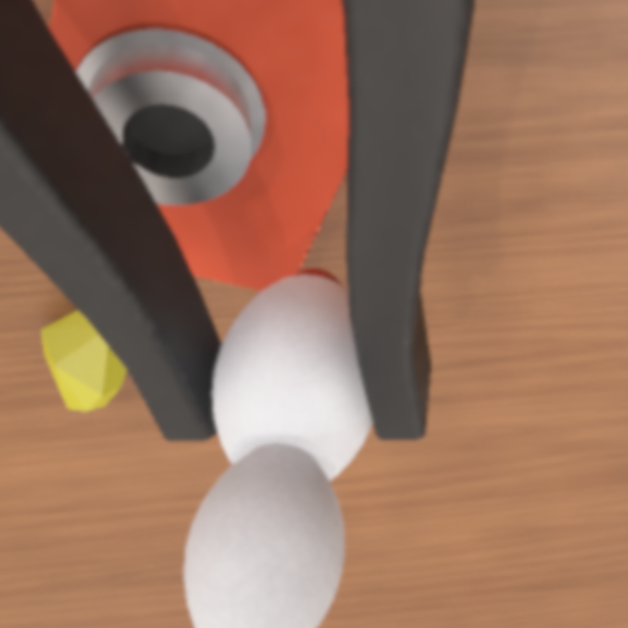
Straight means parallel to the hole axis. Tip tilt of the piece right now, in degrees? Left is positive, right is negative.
-11°

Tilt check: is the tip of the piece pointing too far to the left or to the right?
right

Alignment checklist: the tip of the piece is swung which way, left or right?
right

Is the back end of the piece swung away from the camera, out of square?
Yes

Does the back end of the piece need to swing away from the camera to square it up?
No

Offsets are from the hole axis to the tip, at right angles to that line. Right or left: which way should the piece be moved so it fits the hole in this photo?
left

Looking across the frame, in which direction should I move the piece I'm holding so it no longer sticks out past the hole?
To the left.

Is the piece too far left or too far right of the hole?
right

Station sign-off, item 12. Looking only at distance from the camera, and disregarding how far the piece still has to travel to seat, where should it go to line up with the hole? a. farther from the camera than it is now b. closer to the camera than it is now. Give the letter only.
b
